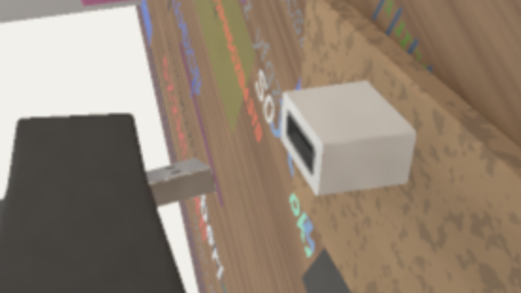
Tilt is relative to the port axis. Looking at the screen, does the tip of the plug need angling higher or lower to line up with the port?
Lower
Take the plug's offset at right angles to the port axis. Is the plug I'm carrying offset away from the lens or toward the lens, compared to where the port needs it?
It's offset toward the lens.
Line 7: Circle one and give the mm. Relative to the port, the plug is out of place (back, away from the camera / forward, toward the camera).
Forward, toward the camera, 4.6 mm
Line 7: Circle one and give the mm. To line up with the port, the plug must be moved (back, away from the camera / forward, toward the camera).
Back, away from the camera, 4.6 mm
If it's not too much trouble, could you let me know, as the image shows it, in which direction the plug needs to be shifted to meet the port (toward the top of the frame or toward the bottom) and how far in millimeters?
Toward the top of the frame, 3.5 mm
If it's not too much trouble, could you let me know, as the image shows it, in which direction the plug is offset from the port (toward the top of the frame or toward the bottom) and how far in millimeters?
Toward the bottom of the frame, 3.5 mm
